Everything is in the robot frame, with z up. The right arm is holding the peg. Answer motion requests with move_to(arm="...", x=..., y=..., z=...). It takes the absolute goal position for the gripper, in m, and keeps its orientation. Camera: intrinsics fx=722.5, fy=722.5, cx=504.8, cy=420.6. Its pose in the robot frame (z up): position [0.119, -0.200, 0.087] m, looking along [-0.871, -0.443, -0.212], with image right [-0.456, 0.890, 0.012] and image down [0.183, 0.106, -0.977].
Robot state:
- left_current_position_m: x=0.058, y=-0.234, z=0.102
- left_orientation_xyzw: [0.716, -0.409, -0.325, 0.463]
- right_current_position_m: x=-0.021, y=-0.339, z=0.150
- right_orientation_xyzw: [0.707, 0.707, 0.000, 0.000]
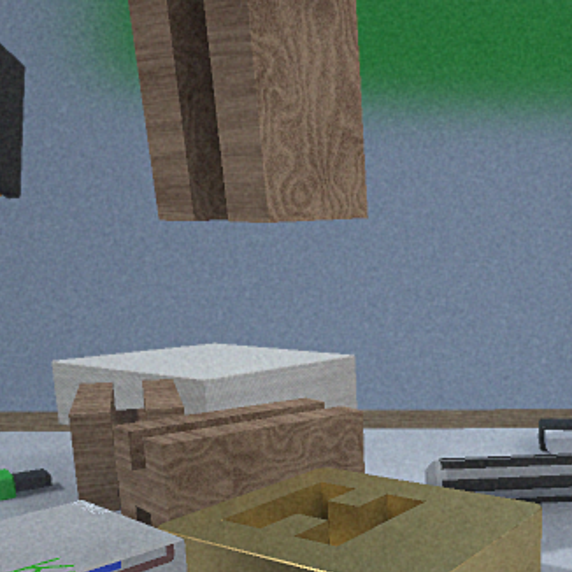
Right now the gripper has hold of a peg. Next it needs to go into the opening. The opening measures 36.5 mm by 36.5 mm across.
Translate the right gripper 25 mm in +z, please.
move_to(arm="right", x=-0.021, y=-0.339, z=0.175)
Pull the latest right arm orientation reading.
[0.707, 0.707, 0.000, 0.000]
